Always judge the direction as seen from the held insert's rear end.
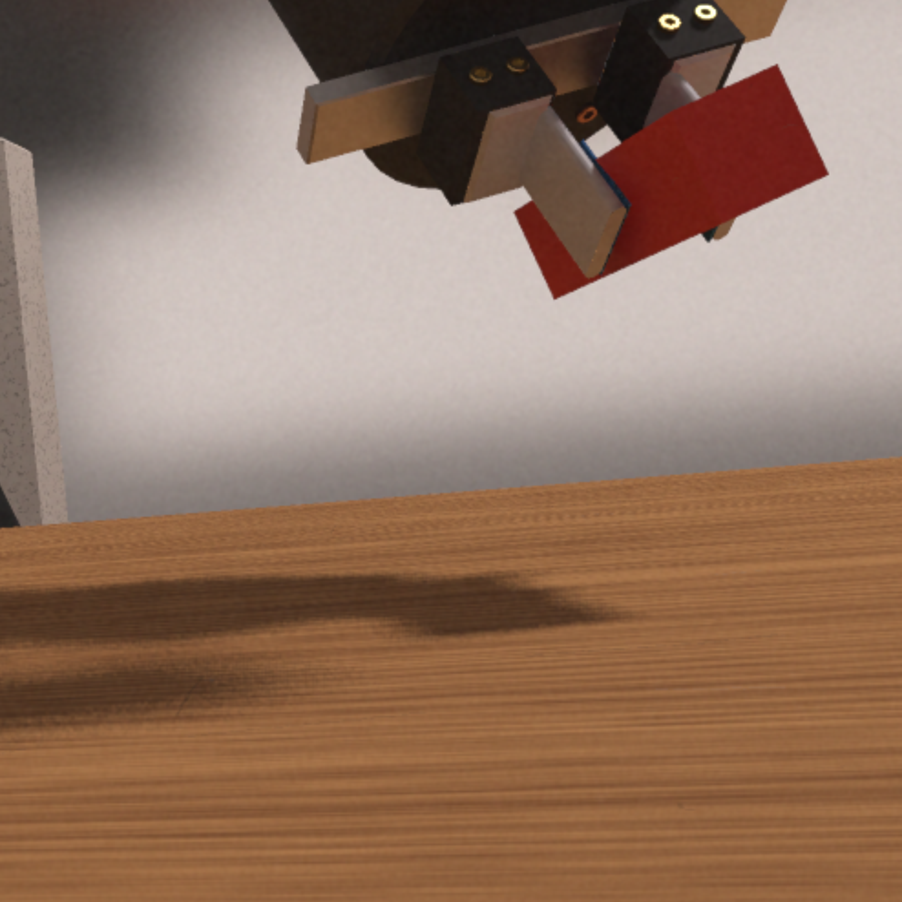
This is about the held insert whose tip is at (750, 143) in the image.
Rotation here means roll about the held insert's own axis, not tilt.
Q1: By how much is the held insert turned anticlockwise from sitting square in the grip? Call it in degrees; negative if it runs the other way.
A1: -7
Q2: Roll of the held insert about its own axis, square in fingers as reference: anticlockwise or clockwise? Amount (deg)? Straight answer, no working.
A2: clockwise, 7°
